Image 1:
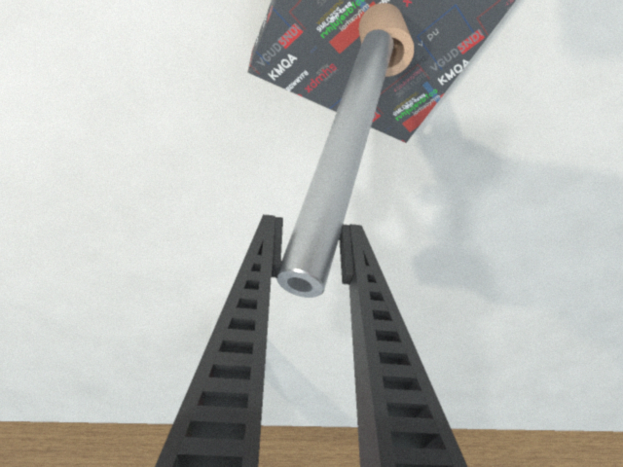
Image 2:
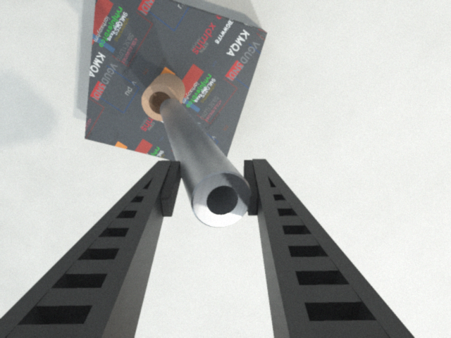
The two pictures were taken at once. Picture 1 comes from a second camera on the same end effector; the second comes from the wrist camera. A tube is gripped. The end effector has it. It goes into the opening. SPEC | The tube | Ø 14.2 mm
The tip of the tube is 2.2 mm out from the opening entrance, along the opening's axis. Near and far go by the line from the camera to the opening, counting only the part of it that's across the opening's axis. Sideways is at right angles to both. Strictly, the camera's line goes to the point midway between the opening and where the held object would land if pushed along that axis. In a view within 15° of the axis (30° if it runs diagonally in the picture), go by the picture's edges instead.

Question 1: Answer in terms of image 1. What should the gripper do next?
Swing the tube's back end 16.4 deg to the right, pivoting on its tip. Move the tube 4 mm to the right and 7 mm further from the camera. Then guide it straight in.
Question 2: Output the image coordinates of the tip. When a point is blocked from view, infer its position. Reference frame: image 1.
[378, 44]
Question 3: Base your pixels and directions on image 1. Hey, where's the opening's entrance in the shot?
[389, 53]
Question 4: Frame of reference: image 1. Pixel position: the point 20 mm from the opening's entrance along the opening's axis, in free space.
[395, 72]
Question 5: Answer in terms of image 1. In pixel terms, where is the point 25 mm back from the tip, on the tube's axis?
[368, 74]
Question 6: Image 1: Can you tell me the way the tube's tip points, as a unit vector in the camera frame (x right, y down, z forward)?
[0.26, -0.77, 0.59]
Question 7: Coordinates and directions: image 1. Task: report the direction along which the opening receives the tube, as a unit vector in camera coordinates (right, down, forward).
[-0.01, -0.72, 0.69]
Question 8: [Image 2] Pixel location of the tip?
[171, 110]
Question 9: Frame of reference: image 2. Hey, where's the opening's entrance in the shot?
[160, 103]
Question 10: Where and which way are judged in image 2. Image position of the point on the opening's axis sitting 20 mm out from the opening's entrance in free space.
[154, 113]
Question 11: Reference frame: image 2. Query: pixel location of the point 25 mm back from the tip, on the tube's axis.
[175, 117]
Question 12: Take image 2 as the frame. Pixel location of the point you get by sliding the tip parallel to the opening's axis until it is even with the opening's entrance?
[172, 109]
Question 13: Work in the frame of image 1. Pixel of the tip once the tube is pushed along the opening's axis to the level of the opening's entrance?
[377, 42]
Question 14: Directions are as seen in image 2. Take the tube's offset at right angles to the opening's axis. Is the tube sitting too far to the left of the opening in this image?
No
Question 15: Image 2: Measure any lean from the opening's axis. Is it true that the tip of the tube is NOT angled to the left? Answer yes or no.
no
